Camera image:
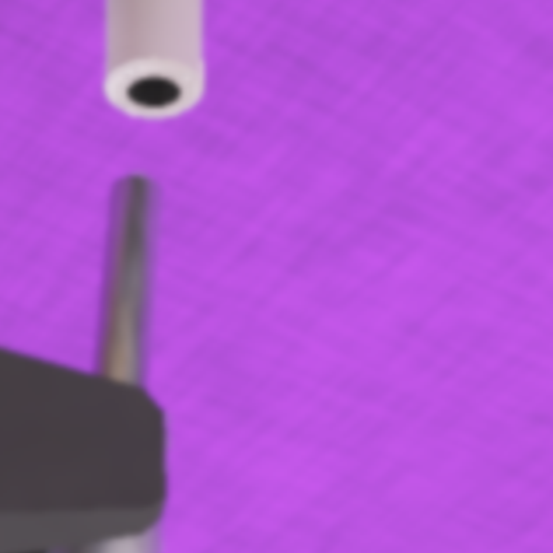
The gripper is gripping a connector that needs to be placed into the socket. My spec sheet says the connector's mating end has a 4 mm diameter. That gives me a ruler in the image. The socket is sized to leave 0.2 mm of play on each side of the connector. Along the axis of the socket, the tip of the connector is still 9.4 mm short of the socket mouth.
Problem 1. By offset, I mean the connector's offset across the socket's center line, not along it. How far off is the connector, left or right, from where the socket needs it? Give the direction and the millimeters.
1 mm left

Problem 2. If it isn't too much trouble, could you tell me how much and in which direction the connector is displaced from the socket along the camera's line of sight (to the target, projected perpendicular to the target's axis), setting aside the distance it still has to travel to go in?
2 mm toward the camera

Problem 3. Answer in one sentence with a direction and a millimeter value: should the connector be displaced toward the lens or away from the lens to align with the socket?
It should be displaced 2 mm away from the lens.

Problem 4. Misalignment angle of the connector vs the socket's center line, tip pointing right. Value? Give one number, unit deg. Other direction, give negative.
4

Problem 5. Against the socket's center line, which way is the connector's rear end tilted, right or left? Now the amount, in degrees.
4° left
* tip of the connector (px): (137, 182)
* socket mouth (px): (154, 91)
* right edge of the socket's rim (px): (182, 92)
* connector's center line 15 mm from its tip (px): (120, 373)
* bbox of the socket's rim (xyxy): [125, 75, 182, 108]
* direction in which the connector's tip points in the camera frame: [0.07, -0.77, 0.64]
